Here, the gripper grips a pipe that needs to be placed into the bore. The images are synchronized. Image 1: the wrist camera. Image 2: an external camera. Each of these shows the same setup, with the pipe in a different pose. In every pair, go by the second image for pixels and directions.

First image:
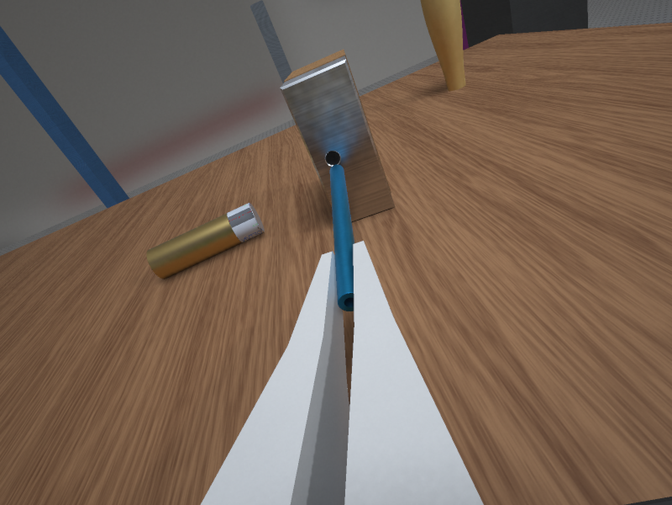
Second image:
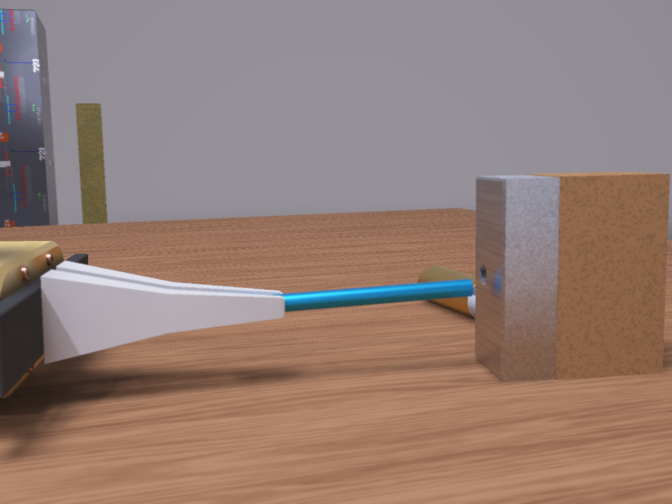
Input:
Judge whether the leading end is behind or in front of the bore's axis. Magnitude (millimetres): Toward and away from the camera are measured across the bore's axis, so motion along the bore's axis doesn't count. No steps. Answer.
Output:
Behind, 1 mm
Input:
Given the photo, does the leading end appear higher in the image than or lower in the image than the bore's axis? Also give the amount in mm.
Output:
Lower, 5 mm
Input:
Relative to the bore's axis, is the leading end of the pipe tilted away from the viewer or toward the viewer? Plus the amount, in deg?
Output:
Away, 1°
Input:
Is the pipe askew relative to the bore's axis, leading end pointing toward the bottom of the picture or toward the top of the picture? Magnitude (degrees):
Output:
Up, 2°
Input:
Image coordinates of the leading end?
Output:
(470, 287)
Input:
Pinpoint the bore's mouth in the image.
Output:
(483, 274)
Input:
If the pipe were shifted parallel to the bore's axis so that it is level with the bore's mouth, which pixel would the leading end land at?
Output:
(483, 287)
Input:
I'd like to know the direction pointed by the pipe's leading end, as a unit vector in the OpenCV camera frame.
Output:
[0.99, -0.07, 0.15]
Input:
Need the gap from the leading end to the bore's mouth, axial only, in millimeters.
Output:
5 mm

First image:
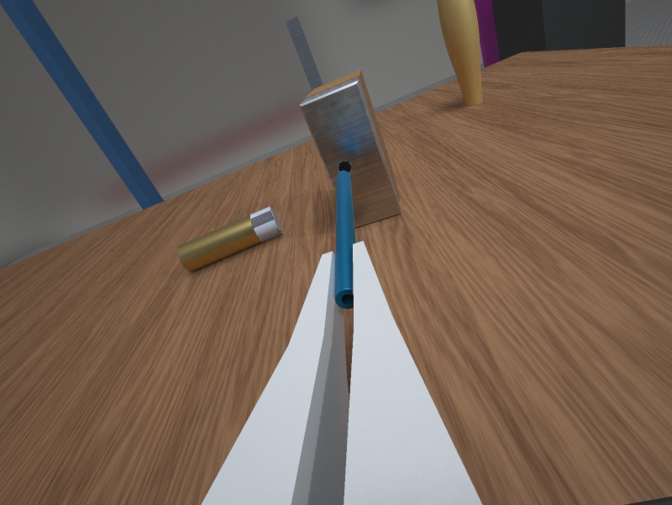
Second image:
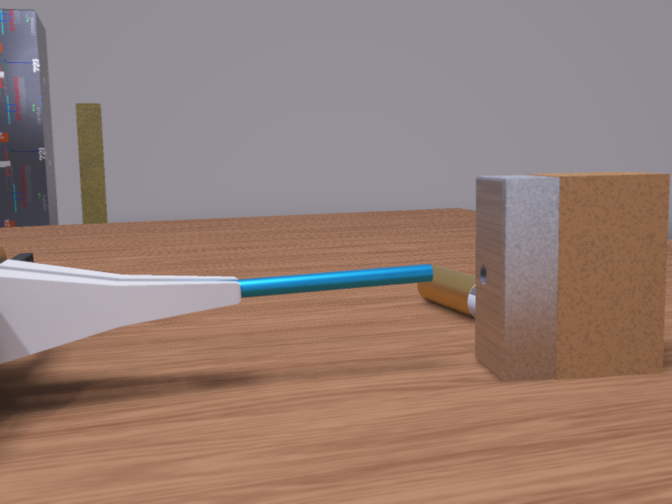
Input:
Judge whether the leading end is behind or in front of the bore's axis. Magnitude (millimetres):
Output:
In front, 1 mm
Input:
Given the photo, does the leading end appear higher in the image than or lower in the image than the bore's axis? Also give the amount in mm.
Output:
Higher, 1 mm
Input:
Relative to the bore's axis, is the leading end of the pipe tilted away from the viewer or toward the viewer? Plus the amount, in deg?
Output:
Away, 3°
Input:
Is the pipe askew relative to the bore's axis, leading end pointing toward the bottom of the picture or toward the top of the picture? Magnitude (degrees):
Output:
Up, 2°
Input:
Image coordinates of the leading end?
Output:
(430, 272)
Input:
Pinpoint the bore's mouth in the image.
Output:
(483, 274)
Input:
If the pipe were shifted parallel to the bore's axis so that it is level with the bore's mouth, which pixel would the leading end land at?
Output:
(484, 270)
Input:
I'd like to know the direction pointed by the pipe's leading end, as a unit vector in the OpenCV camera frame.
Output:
[0.98, -0.07, 0.19]
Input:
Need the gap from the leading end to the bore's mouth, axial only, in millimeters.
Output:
22 mm

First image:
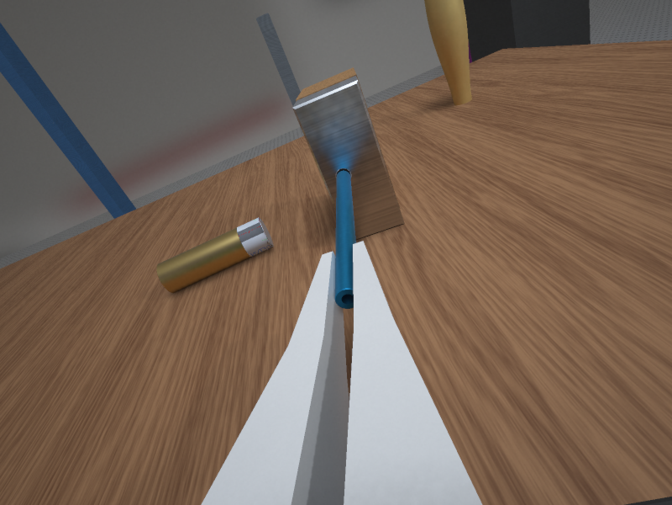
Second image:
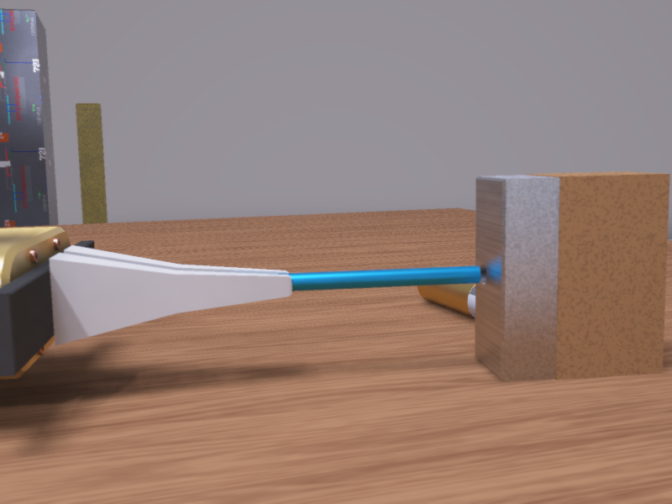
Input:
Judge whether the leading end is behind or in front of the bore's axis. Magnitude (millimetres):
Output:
0 mm
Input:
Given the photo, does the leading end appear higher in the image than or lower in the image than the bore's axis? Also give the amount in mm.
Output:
0 mm
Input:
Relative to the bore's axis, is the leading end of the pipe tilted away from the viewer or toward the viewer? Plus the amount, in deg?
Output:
0°
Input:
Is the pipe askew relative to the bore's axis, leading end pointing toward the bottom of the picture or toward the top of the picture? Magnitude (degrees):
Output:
0°
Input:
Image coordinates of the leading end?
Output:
(477, 274)
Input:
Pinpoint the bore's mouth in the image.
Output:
(483, 274)
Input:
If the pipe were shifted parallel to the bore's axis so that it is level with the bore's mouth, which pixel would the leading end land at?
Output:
(483, 274)
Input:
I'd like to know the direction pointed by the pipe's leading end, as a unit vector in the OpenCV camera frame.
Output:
[0.99, -0.04, 0.13]
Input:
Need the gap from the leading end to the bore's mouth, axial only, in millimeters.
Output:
2 mm

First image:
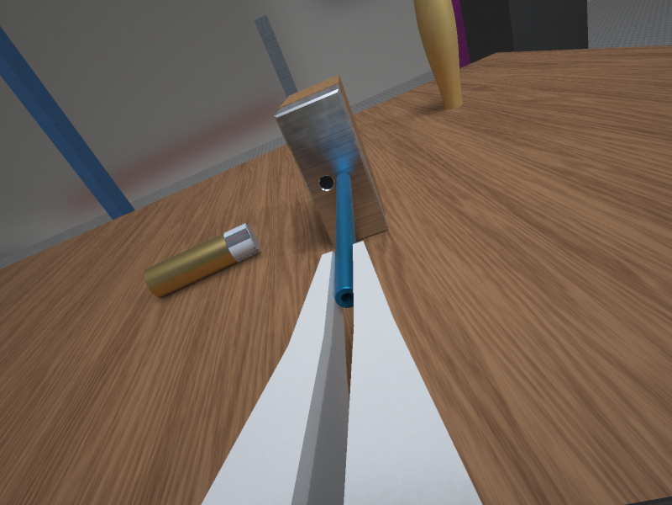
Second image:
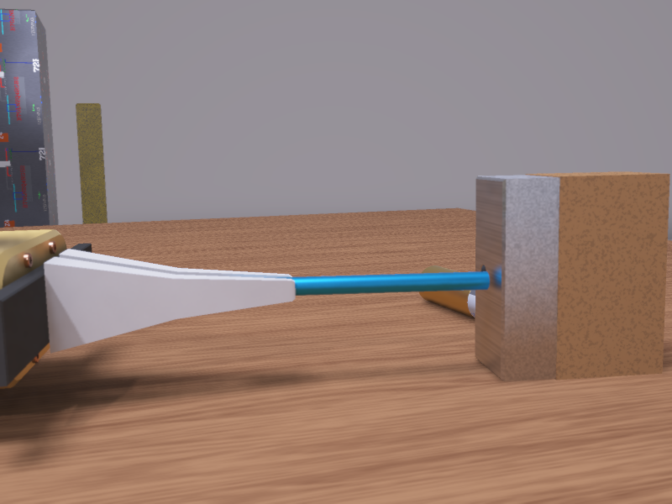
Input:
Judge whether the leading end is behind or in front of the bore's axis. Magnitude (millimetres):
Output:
In front, 8 mm
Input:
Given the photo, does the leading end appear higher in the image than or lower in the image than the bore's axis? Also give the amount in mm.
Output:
Lower, 3 mm
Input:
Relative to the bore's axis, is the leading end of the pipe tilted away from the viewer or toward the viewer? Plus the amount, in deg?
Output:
0°
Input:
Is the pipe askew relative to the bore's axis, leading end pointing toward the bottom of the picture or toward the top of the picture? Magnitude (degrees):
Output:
Down, 1°
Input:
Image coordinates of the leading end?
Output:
(486, 280)
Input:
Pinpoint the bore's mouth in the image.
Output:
(483, 274)
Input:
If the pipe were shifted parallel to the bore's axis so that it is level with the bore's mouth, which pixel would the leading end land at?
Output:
(490, 280)
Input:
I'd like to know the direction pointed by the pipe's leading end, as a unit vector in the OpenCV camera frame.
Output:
[0.99, -0.02, 0.14]
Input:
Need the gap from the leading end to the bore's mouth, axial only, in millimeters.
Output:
2 mm
